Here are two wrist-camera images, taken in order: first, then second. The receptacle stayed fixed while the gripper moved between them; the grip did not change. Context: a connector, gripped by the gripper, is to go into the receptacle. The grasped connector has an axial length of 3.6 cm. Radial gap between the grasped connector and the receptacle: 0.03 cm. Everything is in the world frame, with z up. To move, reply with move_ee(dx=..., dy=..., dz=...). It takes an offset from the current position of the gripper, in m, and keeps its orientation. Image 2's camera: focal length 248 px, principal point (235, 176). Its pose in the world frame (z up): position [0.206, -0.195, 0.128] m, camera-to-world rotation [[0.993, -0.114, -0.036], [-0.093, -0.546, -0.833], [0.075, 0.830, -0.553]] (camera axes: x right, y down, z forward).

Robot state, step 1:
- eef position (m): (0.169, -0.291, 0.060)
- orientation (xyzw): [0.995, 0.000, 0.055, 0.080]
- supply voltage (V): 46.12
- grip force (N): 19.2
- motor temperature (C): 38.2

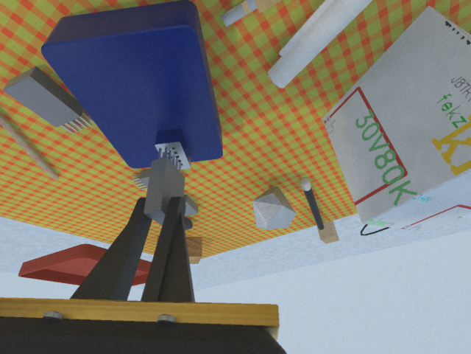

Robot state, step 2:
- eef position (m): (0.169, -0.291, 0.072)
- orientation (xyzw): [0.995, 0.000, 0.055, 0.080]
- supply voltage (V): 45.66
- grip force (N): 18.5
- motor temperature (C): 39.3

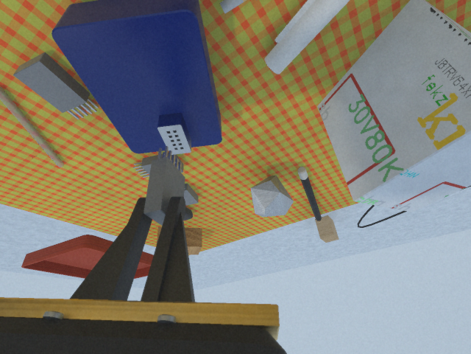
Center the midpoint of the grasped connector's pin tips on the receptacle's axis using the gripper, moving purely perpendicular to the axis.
move_ee(dx=0.000, dy=-0.005, dz=0.000)
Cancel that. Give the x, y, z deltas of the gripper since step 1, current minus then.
(0.000, 0.000, 0.012)
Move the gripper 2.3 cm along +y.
move_ee(dx=0.000, dy=0.023, dz=0.000)
